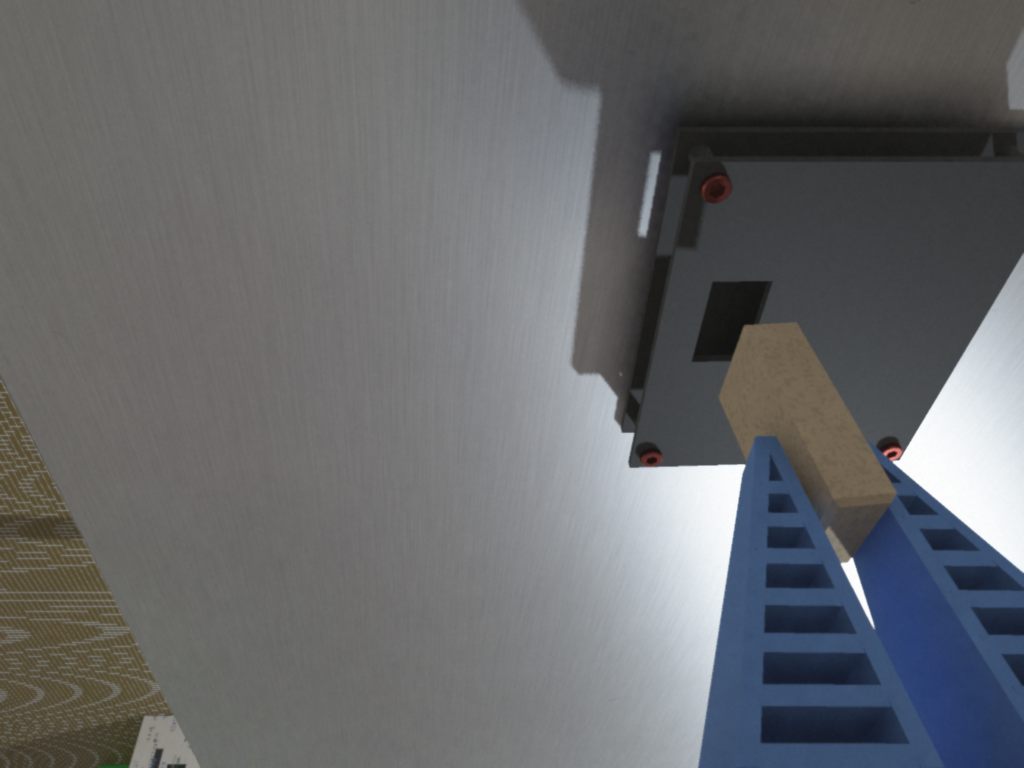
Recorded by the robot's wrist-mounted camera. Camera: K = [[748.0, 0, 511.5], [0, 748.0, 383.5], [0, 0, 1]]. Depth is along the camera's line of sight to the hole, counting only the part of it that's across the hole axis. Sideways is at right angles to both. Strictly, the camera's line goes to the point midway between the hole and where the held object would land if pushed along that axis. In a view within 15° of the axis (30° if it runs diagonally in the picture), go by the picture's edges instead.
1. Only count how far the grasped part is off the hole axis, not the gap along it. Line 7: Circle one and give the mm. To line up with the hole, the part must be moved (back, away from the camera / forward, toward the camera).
Back, away from the camera, 3.4 mm
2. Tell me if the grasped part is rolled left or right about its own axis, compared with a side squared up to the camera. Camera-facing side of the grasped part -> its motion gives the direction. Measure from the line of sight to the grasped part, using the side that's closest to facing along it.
Right
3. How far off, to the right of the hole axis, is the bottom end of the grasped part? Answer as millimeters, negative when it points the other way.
1.8
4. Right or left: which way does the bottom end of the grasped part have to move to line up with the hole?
Left
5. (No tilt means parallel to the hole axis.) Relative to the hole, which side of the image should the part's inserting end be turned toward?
Right
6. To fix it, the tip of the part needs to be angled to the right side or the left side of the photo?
It needs to be angled to the right side.
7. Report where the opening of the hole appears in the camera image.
(730, 323)
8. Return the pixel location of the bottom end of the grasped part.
(753, 357)
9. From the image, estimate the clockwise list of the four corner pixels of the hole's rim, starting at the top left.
(712, 281), (773, 280), (746, 361), (691, 362)
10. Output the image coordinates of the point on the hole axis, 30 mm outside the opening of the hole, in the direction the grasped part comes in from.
(766, 409)
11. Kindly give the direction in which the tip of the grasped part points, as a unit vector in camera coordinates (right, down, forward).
[-0.13, -0.72, 0.68]
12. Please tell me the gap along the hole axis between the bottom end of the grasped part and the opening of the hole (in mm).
17.2 mm
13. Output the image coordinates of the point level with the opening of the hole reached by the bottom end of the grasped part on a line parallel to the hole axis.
(733, 311)
